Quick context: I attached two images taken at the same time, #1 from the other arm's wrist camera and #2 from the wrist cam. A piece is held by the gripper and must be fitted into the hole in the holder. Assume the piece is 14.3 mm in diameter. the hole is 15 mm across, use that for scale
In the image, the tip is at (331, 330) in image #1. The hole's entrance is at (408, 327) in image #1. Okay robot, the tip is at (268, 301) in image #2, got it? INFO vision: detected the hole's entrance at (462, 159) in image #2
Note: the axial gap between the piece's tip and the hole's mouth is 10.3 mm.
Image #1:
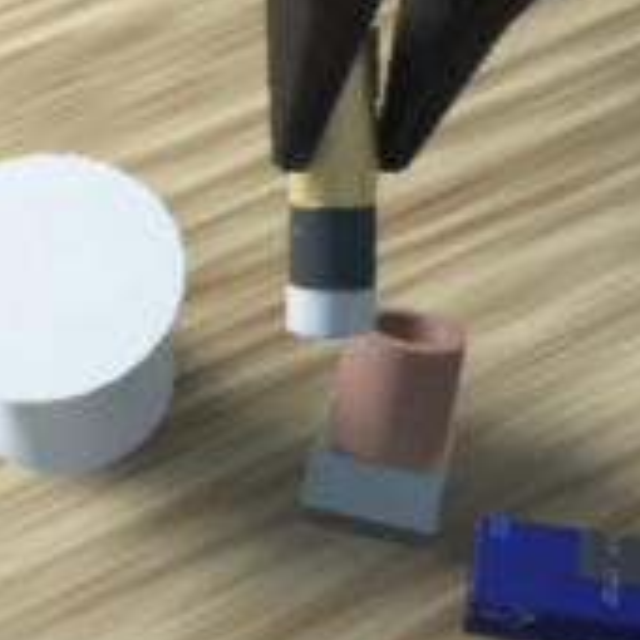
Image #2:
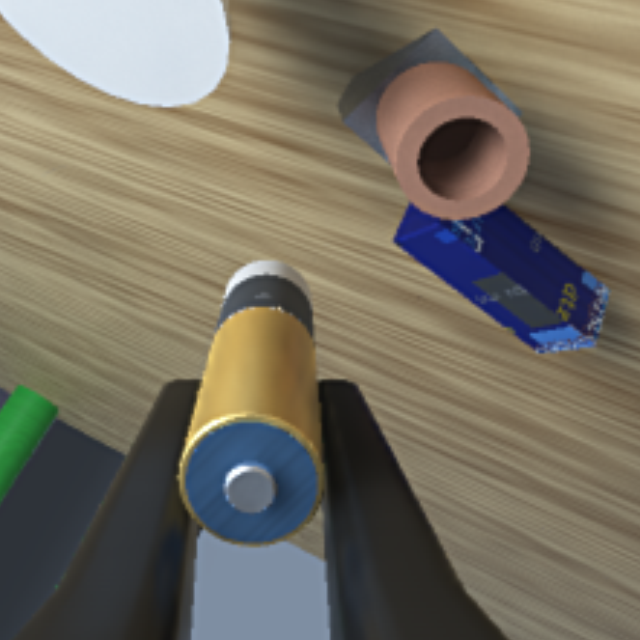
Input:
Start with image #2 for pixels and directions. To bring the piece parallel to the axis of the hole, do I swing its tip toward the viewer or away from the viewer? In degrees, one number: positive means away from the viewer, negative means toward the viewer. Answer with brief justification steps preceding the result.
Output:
If it were straight, the piece would be seen about 33° from end-on
It's seen about 20° from end-on
Its rear end leans 33 - 20 = 13° toward the viewer, so its tip points away from the viewer
Answer: -13
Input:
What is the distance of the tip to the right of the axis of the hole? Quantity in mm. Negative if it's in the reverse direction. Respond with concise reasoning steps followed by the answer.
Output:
Tip at (268, 301), hole at (462, 159)
Gap along the axis ≈ 10.3 mm
Pushed straight in, it lands at (267, 269)
Its miss has a component of 217.4 px to the left
Scale that way ≈ 5.83 px/mm
Offset = 217.4 / 5.83 = 37.3 mm
Answer: -37.3
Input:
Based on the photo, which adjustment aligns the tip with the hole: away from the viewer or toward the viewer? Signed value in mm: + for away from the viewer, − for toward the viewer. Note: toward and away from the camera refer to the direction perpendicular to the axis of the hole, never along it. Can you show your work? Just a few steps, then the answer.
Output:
Image #2: tip at (268, 301), hole at (462, 159)
Image #1: tip at (331, 330), hole at (408, 327)
Let g be the gap along the axis, d the offset away from image #2's camera, and s the offset to the right in image #2
s ≈ -37.3 mm
In image #2 it looks 2.1 mm out along the axis: 0.45 g + 0.84 d + 0.3 s = 2.1
In image #1 it looks -2.8 mm out along the axis: 0.94 g - 0.19 d + 0.28 s = -2.8
Solving: g = 10.2 mm, d = 10.3 mm
Answer: -10.3
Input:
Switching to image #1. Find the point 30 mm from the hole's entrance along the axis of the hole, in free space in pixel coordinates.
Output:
(438, 173)
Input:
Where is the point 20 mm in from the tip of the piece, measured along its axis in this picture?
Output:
(333, 209)
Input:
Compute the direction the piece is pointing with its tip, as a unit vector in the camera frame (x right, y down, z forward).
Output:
[-0.02, 0.98, 0.18]
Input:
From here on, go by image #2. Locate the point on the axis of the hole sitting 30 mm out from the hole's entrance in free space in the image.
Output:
(522, 245)
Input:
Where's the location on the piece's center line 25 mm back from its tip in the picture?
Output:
(262, 368)
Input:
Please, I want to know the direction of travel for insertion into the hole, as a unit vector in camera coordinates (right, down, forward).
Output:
[0.00, -0.37, 0.93]
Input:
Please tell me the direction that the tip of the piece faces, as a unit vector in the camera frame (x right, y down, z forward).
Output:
[0.04, -0.17, 0.99]
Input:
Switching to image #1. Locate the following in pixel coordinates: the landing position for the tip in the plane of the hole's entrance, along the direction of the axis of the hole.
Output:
(321, 387)
